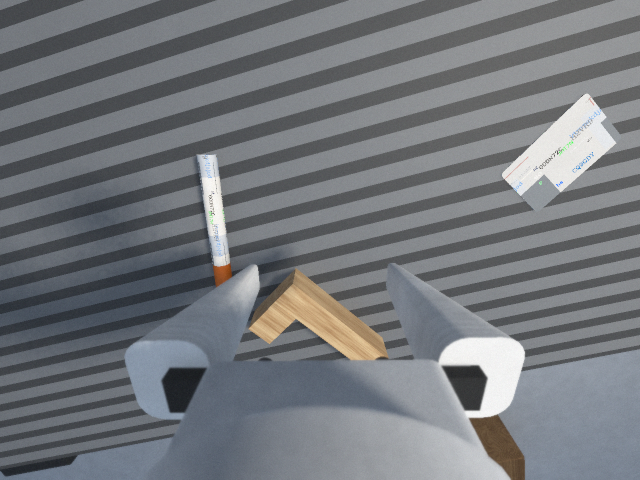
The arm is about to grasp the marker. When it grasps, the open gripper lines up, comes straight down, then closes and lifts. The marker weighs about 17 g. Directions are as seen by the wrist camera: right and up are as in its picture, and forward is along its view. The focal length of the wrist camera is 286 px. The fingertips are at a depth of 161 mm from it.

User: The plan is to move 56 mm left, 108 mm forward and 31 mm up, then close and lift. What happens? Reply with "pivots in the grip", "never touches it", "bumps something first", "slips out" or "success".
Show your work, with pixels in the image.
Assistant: Open fingertips: (223, 229) and (299, 228)
Their height above the table: 3 mm
Way in: a finger hits the marker at (214, 227).
Answer: bumps something first

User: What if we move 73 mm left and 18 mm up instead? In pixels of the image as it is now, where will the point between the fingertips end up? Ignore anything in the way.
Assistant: (192, 244)

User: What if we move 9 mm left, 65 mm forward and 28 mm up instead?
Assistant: (310, 231)

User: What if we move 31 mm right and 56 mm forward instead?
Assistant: (363, 267)

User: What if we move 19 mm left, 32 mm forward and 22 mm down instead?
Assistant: (294, 302)
